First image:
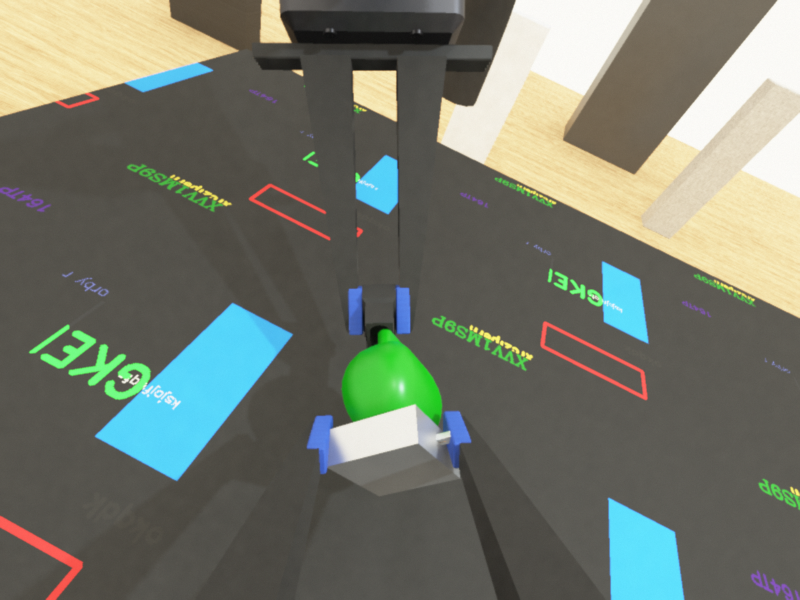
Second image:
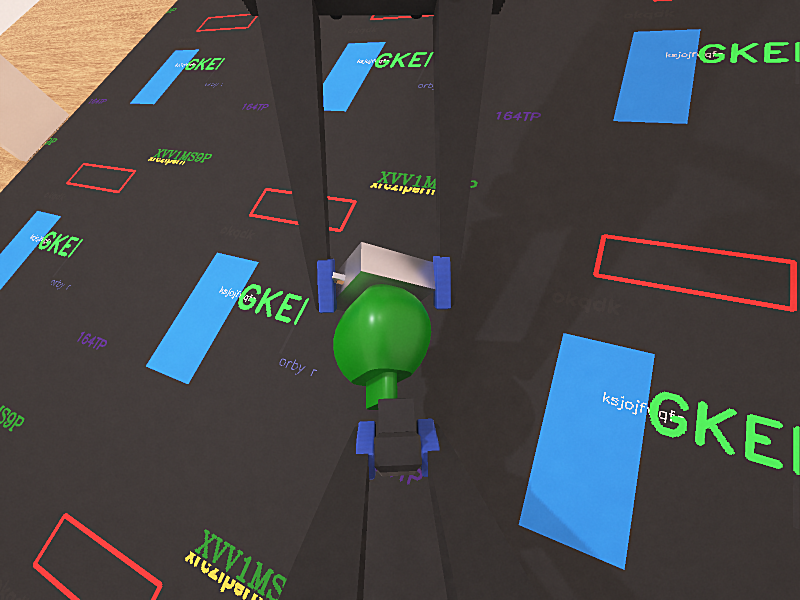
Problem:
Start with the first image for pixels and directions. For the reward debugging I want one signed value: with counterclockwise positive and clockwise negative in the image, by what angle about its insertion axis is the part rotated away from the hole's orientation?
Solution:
28.7°
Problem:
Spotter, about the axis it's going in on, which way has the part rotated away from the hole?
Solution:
Counterclockwise
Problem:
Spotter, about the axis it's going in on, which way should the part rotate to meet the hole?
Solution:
Clockwise
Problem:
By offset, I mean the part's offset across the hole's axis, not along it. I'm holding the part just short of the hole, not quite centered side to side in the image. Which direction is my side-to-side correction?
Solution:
Leftward.
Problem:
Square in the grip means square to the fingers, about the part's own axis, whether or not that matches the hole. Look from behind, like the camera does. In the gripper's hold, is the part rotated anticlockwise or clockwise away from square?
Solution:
It's rotated anticlockwise by 28.7 degrees.
